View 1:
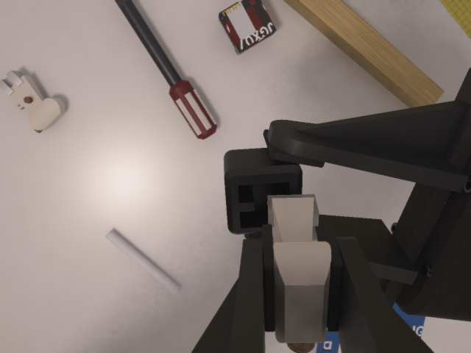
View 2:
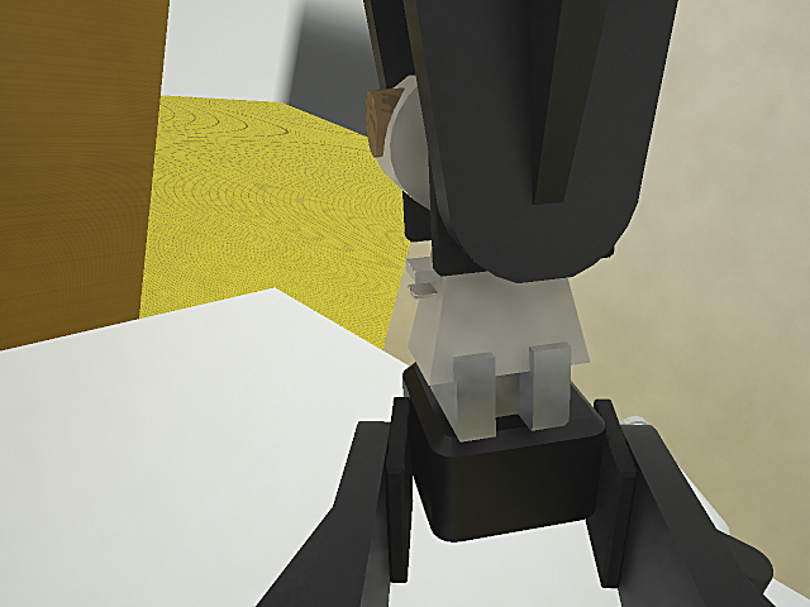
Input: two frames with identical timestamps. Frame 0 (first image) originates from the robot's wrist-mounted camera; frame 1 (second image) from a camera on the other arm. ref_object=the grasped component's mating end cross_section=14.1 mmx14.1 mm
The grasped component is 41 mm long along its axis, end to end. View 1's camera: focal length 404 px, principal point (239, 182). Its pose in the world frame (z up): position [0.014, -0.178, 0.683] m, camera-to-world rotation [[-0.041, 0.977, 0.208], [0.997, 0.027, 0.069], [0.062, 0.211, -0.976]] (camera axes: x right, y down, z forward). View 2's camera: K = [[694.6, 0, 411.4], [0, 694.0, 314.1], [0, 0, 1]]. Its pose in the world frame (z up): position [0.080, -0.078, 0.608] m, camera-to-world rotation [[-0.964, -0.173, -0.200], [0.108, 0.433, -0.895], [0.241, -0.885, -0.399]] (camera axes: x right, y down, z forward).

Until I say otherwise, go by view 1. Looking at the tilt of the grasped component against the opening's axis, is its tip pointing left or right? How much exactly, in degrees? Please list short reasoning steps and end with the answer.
Tip at (290, 213)
30 mm back along its center line: (299, 279)
If it were straight, that would be at (310, 278)
The difference has a component of 11.1 px left
At about 4.11 px/mm, that's 11.1 / 4.11 = 2.7 mm
Its tail end leans asin(2.7 / 30) = 5° that way, so its tip points right
=> 5 degrees right
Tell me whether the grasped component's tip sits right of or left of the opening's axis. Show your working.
Tip at (290, 213), opening at (264, 205)
Gap along the axis ≈ 1.9 mm
Pushed straight in, it lands at (289, 210)
Its miss has a component of 23.4 px right
Scale that way ≈ 3.21 px/mm
Offset = 23.4 / 3.21 = 7.3 mm
=> Right
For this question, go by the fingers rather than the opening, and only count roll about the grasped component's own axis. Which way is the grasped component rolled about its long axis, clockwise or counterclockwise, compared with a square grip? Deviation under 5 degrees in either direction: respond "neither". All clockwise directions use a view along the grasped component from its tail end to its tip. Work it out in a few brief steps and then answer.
Across its tip, its midline runs from (269, 213) to (312, 212)
Square in the fingers, that would run from (269, 213) to (312, 212)
So it's rolled about 0°
=> neither
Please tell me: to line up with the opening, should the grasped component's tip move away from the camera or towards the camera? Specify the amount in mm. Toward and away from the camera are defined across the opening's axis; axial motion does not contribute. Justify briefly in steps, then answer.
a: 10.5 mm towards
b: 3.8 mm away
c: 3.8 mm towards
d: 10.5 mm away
View 1: tip at (290, 213), opening at (264, 205)
View 2: tip at (495, 408), opening at (492, 386)
Let g be the gap along the axis, d the offset away from view 1's camera, and s the offset to the right in view 1
s ≈ 7.3 mm
In view 1 it looks 3.8 mm out along the axis: 0.52 g + 0.85 d - 0.05 s = 3.8
In view 2 it looks -2.7 mm out along the axis: 0.85 g - 0.27 d - 0.45 s = -2.7
Solving: g = 1.9 mm, d = 3.8 mm
=> c
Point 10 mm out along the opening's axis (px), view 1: (268, 223)
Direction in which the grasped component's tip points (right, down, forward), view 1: [0.04, -0.47, 0.88]
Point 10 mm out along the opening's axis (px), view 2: (494, 324)
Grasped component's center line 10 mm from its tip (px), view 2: (495, 337)
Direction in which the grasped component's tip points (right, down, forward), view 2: [0.05, 0.93, 0.36]
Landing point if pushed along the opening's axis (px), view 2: (495, 420)
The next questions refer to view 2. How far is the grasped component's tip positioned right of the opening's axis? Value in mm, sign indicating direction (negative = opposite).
0.5
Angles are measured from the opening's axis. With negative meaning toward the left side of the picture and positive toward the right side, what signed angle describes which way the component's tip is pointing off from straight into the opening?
+2°
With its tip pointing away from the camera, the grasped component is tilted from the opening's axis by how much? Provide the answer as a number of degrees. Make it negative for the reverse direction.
-5
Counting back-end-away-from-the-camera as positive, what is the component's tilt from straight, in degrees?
5 degrees
